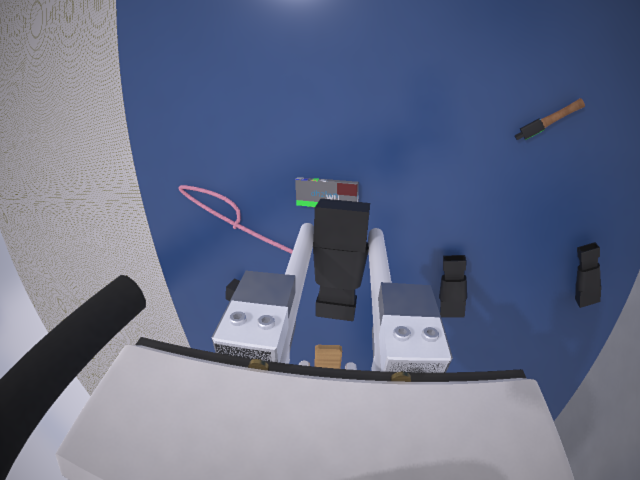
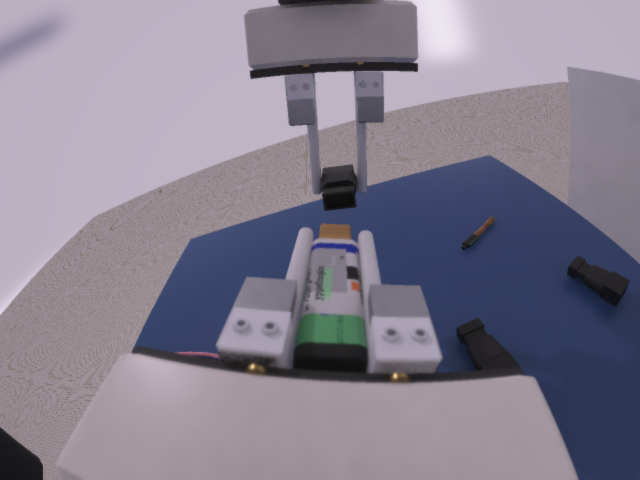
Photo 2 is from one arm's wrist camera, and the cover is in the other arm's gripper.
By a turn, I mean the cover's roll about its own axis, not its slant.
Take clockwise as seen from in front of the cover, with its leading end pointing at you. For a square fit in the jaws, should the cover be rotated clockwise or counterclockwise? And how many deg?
clockwise, 5.3°
